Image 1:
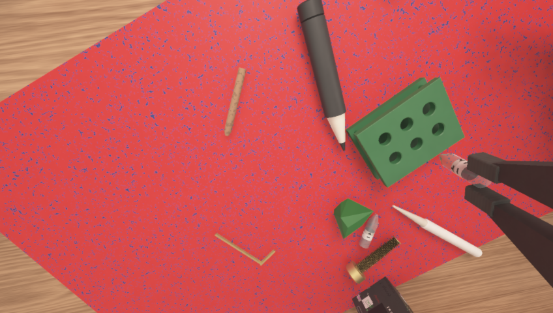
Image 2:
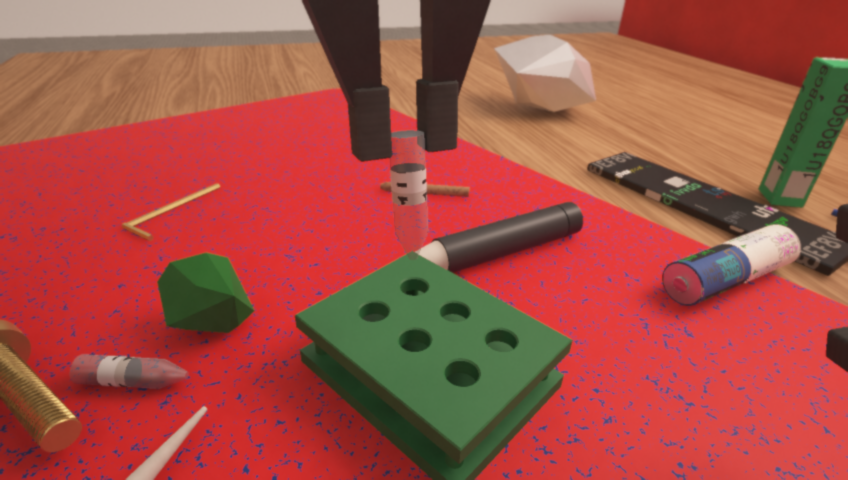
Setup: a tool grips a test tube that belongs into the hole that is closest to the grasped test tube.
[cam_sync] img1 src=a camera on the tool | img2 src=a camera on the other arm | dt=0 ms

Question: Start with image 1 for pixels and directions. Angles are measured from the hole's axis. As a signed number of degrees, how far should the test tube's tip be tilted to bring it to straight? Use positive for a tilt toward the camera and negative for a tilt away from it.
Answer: +7°

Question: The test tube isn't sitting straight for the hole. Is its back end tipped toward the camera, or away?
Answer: Toward

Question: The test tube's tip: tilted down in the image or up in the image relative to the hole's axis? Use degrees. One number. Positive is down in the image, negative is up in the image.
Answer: -5

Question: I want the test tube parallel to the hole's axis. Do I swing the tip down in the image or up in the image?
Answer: Down

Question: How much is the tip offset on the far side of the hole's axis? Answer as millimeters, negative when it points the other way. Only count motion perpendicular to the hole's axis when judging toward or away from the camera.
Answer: -3

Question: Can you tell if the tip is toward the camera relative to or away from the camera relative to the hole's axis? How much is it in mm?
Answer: Toward, 3 mm
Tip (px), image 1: (440, 155)
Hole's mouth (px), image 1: (416, 144)
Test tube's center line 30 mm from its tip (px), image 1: (476, 176)
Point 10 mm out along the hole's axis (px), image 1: (426, 147)
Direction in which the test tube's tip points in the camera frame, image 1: [0.05, -0.35, 0.93]
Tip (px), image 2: (413, 258)
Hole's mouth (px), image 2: (414, 339)
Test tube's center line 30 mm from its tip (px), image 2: (406, 151)
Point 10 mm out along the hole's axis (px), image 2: (415, 313)
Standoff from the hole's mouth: 27 mm
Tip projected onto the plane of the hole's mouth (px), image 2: (412, 332)
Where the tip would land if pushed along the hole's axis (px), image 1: (412, 144)
